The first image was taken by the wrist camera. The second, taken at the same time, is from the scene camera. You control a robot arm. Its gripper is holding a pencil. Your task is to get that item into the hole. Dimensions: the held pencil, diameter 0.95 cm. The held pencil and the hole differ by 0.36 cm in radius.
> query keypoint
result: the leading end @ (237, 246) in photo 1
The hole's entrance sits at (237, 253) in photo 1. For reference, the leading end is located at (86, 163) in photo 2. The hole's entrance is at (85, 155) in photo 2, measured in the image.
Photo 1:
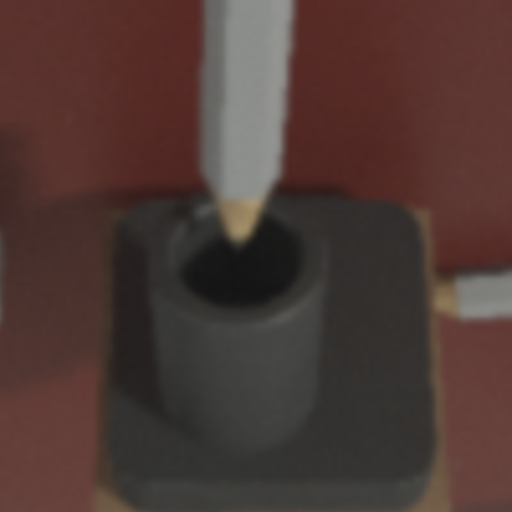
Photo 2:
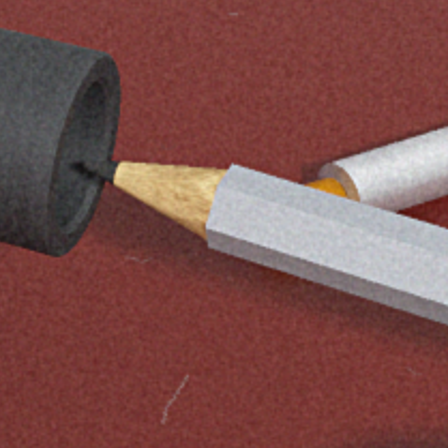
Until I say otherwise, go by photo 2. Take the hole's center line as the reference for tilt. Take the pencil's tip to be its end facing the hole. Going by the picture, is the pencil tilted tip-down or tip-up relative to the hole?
tip-up
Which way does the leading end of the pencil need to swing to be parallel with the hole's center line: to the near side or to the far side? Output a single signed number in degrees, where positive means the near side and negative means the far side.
0
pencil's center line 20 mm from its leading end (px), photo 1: (241, 151)
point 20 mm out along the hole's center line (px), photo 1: (236, 163)
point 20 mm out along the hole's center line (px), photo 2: (261, 201)
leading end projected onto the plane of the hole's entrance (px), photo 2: (84, 163)
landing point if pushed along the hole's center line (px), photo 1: (237, 247)
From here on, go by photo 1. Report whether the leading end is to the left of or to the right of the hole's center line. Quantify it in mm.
0.0 mm
